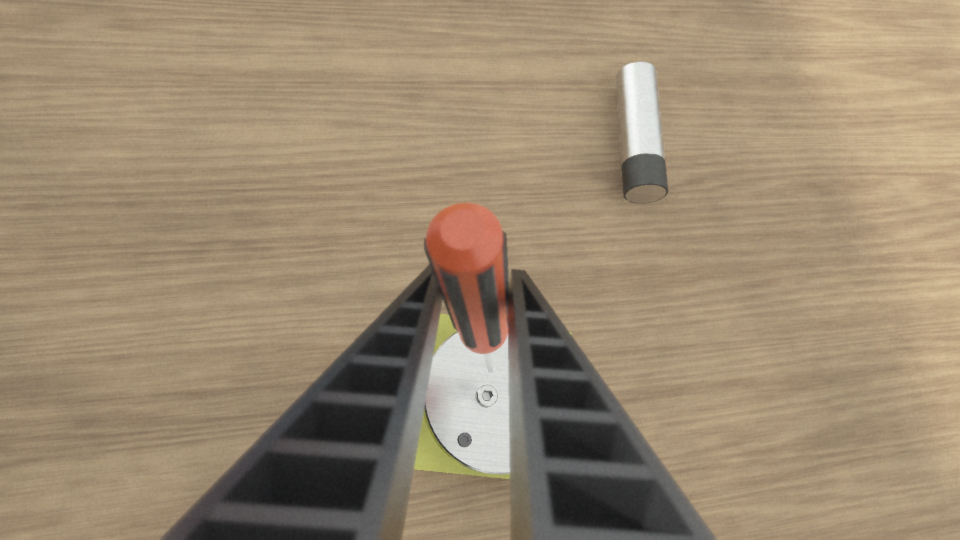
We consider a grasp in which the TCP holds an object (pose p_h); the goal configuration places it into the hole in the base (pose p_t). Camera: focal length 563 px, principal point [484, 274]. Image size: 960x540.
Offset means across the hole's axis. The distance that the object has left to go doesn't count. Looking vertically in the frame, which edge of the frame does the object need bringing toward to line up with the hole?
The bottom edge
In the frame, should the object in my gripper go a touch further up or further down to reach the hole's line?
down
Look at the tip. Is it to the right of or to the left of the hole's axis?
Left
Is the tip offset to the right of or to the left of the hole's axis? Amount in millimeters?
Left, 2.8 mm
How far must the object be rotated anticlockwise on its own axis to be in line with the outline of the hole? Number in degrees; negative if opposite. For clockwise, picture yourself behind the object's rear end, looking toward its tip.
-1
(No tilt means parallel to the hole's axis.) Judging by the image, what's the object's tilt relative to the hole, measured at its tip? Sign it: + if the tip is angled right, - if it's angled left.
14°
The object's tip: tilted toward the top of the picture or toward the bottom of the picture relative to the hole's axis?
Down
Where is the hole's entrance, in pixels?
[487, 395]
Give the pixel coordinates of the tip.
[491, 368]
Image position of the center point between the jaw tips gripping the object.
[476, 284]
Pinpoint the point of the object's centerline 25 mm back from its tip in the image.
[487, 351]
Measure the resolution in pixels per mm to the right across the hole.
2.5
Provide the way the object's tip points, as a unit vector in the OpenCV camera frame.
[0.06, 0.37, 0.93]
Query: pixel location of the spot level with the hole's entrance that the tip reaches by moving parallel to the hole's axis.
[480, 377]
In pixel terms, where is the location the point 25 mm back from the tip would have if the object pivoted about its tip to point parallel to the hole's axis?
[506, 354]
